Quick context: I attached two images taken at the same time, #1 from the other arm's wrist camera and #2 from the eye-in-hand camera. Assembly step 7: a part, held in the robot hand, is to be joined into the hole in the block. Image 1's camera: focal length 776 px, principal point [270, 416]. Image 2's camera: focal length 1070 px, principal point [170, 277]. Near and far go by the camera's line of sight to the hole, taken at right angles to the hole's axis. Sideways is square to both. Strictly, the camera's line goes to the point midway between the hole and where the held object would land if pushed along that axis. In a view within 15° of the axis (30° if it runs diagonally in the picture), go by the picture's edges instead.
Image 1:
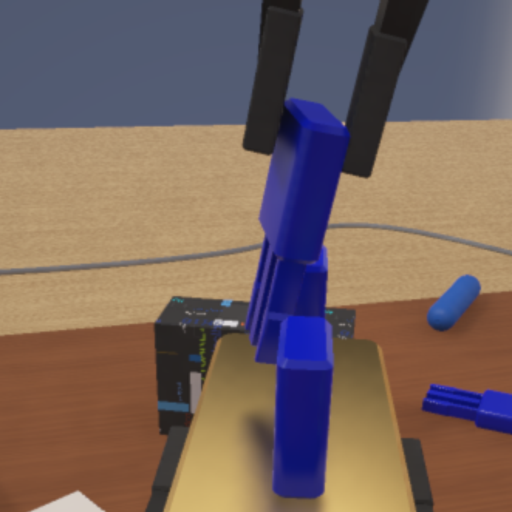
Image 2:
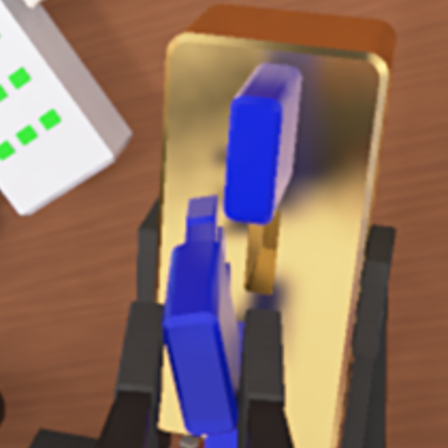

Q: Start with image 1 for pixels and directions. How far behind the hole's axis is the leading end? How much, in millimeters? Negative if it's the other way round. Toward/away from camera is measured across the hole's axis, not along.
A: 6.1

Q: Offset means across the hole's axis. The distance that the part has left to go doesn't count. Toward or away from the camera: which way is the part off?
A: Away from the camera

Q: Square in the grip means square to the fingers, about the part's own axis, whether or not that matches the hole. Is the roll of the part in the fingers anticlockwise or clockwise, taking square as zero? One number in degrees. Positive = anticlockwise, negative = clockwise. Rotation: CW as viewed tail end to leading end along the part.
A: 13

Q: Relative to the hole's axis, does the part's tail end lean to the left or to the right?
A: right

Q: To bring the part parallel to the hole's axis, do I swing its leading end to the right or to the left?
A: right

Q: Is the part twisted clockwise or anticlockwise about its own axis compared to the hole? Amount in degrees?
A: anticlockwise, 13°

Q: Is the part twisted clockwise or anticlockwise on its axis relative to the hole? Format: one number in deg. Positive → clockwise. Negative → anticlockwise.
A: -13

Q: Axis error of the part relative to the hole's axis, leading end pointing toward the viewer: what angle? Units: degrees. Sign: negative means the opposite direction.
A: -5

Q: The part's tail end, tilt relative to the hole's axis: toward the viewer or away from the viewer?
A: toward

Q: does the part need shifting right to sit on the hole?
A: yes

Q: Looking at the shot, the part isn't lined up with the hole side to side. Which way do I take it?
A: Right
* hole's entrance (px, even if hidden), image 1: [301, 403]
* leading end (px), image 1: [262, 345]
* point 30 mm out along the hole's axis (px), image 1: [309, 248]
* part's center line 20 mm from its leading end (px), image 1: [285, 247]
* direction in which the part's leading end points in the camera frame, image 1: [-0.21, 0.83, 0.51]
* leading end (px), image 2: [210, 234]
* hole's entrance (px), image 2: [261, 251]
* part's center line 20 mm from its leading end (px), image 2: [206, 293]
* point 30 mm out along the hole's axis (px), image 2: [230, 325]
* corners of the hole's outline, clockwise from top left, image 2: [250, 205], [281, 210], [272, 295], [243, 291]
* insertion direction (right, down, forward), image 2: [0.24, -0.41, 0.88]
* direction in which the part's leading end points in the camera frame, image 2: [0.06, -0.50, 0.87]
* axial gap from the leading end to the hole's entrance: 9.3 mm
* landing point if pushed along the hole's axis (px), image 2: [221, 215]
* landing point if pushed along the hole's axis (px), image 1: [261, 389]

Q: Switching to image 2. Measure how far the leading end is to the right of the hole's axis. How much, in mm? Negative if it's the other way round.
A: -9.5

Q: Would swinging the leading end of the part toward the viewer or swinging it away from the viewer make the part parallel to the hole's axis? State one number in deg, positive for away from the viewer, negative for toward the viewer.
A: 1

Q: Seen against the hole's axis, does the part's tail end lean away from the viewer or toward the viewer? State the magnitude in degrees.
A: away, 1°

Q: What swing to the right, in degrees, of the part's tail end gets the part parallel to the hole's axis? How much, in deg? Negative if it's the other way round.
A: -11
